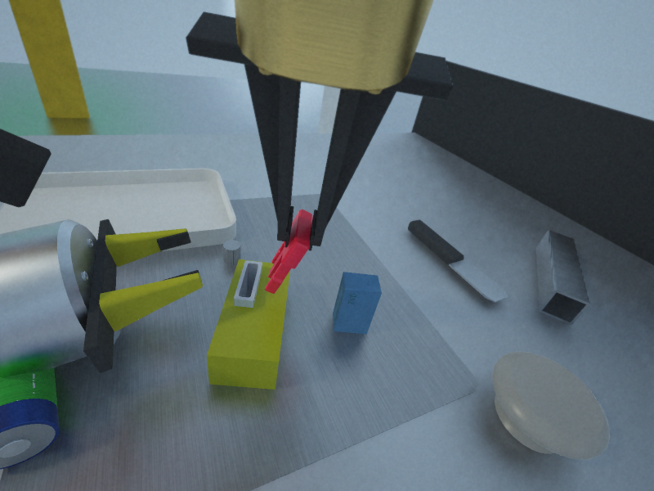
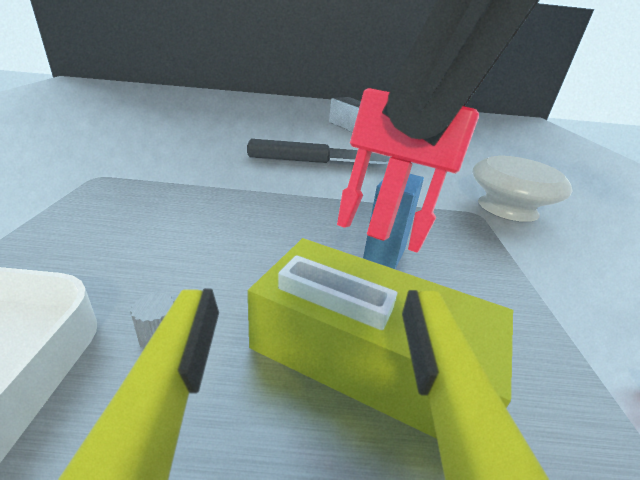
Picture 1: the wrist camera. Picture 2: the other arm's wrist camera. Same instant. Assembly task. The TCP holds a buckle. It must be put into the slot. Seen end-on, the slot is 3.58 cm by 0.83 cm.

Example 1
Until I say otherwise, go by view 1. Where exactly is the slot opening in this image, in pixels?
[249, 279]

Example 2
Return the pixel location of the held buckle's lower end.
[273, 276]

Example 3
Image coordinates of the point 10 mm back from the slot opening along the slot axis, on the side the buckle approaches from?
[249, 269]

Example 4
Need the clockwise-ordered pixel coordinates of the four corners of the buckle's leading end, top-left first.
[272, 259], [280, 263], [274, 294], [264, 290]

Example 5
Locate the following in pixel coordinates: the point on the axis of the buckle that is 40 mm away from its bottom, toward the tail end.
[298, 236]

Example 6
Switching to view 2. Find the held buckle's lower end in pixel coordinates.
[377, 237]

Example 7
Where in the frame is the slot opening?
[337, 282]

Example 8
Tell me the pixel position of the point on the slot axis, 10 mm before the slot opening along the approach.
[340, 259]

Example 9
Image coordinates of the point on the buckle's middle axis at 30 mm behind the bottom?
[403, 155]

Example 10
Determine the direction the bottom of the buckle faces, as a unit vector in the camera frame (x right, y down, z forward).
[-0.25, 0.93, 0.25]

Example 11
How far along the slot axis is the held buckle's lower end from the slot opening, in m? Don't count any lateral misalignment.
0.0123 m

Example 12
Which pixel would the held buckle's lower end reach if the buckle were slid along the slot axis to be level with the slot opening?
[371, 263]

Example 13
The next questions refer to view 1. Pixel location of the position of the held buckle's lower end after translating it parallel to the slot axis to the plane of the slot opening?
[272, 288]

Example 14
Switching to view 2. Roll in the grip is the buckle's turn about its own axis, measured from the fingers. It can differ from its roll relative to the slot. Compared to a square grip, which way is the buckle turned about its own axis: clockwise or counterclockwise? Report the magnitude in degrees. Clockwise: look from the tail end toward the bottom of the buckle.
0 degrees

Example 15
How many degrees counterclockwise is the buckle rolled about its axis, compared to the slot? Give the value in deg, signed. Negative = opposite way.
-1

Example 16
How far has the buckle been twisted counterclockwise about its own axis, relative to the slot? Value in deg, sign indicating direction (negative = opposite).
-1

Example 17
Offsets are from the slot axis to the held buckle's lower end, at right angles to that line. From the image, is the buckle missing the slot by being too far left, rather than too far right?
No

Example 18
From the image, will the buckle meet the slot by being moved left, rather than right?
Yes

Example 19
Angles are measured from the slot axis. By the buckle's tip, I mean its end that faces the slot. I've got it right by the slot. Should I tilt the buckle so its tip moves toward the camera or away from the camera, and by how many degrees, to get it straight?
Tip away from the camera, 19°

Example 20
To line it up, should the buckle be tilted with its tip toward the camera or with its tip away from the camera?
Tilt it 19° with its tip away from the camera.

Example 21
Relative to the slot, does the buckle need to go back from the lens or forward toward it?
Forward toward the lens, 15.3 mm.

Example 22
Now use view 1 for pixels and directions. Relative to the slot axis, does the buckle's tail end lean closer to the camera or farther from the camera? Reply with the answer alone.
Closer

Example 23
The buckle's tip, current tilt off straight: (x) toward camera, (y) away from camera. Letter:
y

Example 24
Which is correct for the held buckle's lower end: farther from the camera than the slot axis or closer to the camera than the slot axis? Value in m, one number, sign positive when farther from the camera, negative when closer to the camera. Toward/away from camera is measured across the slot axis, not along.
-0.0091

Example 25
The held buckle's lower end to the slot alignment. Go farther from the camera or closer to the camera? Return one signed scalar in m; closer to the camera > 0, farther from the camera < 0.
-0.0091
